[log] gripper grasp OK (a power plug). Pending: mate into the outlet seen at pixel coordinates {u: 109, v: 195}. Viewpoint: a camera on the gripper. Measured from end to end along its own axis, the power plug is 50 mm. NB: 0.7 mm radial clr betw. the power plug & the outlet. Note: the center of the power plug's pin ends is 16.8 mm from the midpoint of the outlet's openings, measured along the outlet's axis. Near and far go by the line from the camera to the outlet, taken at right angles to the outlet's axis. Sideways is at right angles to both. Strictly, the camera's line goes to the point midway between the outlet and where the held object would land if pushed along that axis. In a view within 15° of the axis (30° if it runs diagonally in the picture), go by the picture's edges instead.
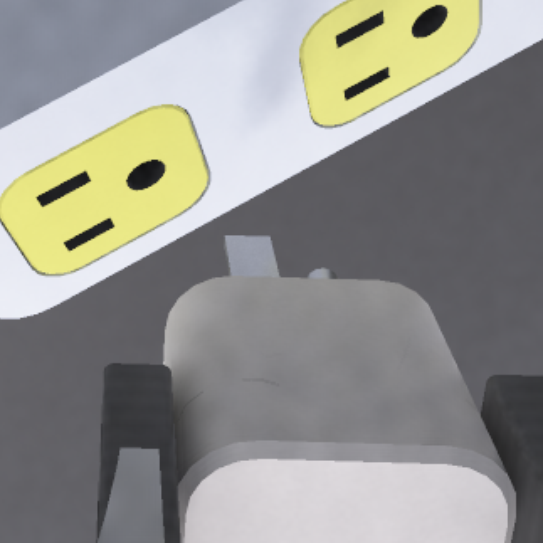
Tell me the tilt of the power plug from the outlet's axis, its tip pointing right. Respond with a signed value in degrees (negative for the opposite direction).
12
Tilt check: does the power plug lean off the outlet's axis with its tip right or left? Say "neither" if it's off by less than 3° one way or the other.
right
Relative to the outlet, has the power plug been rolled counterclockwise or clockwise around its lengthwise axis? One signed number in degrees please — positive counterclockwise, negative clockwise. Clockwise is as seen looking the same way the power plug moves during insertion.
-23
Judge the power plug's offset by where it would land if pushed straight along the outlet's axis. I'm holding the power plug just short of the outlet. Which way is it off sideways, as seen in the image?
Right.
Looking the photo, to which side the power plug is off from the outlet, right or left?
Right
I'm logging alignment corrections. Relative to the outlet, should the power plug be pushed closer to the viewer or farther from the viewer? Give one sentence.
It should be pushed closer to the viewer.
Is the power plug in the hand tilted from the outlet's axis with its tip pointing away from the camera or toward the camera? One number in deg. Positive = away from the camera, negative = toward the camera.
33
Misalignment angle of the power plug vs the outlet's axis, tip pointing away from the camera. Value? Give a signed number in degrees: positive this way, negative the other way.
33
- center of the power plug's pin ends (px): (279, 279)
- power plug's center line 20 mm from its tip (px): (300, 363)
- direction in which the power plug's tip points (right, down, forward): [0.01, -0.36, 0.93]
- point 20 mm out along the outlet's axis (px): (171, 307)
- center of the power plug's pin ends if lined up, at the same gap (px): (160, 288)
